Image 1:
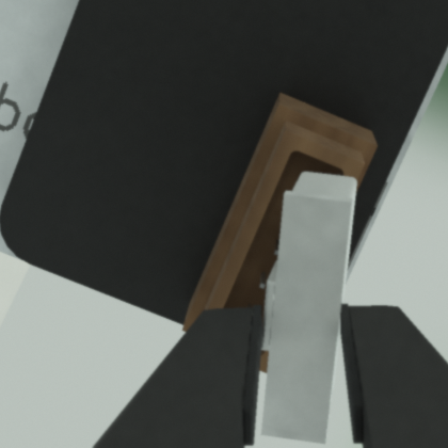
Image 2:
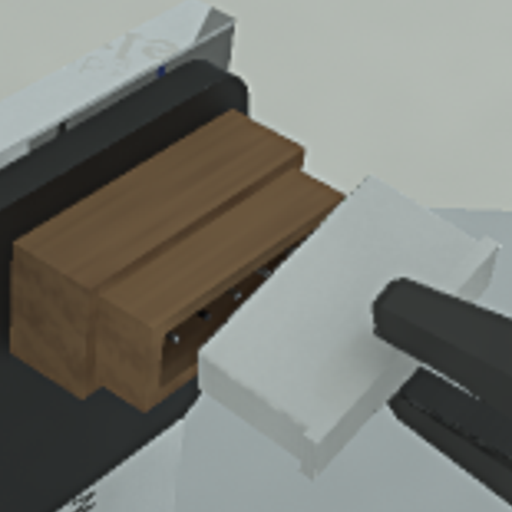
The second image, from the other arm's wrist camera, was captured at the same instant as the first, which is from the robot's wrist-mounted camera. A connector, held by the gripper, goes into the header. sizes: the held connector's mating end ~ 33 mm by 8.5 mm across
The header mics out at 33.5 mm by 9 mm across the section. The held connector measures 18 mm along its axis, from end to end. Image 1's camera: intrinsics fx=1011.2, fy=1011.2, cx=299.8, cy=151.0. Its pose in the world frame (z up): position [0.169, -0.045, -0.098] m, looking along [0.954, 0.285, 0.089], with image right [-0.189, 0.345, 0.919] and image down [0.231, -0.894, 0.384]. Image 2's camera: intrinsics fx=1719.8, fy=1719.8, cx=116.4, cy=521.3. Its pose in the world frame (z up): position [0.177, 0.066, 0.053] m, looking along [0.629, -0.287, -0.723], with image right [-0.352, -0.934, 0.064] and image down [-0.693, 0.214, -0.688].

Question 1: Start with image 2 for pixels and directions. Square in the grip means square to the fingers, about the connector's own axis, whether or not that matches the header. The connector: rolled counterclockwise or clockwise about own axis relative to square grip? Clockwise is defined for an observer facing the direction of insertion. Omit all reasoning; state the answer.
clockwise
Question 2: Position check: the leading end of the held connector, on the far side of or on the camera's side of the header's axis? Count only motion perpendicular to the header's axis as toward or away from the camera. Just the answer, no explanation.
camera's side
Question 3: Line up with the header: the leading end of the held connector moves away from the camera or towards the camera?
away
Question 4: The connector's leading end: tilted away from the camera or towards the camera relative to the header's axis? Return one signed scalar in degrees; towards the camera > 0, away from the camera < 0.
5.8
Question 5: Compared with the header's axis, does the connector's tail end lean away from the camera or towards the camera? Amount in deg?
5.8° away
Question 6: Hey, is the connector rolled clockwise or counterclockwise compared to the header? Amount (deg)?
17.7° counterclockwise
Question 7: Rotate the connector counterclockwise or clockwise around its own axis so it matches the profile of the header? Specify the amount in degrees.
17.7° clockwise
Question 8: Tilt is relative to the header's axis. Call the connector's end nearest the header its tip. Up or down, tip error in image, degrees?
Up 3.7°
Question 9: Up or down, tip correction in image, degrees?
Down 3.7°
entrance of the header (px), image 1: (277, 255)
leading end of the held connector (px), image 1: (318, 279)
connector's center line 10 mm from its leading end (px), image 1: (311, 301)
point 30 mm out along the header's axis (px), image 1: (273, 329)
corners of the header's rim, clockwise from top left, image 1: (292, 148), (346, 170), (262, 358), (210, 337)
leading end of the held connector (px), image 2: (284, 279)
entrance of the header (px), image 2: (248, 301)
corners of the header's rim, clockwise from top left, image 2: (163, 334), (333, 215), (322, 271), (157, 391)
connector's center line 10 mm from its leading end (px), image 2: (350, 324)
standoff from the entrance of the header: 5.0 mm
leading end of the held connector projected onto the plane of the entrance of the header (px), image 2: (251, 260)
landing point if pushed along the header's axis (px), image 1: (317, 268)
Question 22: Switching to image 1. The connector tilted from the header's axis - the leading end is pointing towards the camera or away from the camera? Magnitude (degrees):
1.1° away
